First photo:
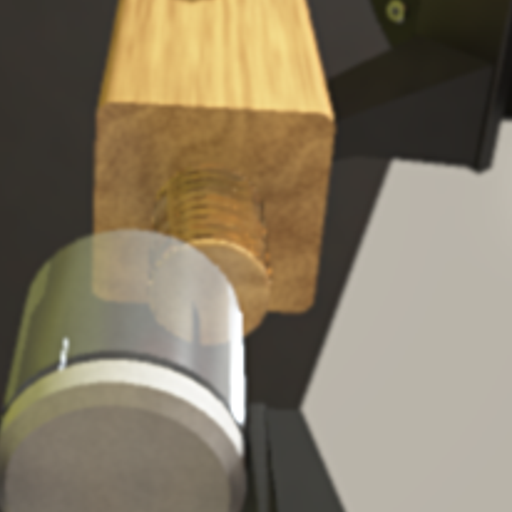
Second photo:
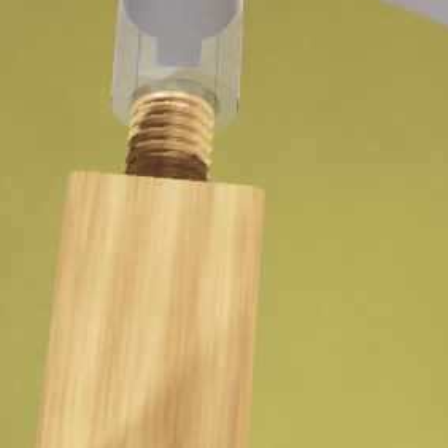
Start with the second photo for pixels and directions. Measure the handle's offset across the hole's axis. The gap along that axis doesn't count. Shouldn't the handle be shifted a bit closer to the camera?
No
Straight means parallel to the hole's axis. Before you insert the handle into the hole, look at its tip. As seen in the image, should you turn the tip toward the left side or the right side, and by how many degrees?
The left side, 2 degrees
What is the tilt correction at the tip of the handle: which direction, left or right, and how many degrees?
Left, 2°
